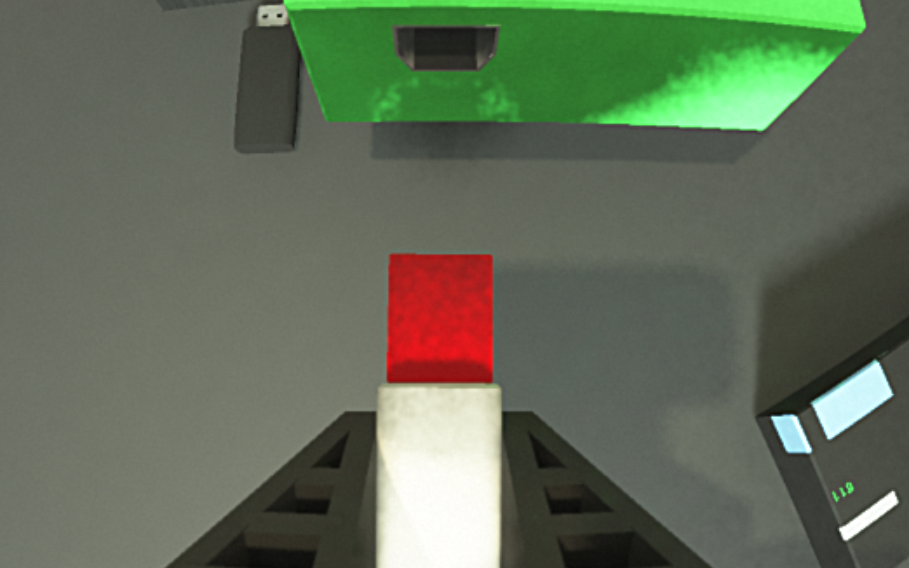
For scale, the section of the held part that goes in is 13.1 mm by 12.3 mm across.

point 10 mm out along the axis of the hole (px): (445, 112)
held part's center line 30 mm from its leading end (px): (438, 488)
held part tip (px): (440, 263)
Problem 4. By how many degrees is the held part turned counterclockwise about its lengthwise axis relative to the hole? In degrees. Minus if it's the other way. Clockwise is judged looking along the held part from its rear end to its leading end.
0
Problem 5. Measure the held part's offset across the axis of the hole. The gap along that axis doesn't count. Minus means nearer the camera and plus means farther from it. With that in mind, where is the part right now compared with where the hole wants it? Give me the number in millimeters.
+3.4 mm
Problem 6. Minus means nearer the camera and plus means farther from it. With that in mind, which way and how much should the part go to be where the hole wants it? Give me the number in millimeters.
-3.4 mm
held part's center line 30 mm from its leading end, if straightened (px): (440, 489)
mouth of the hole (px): (445, 49)
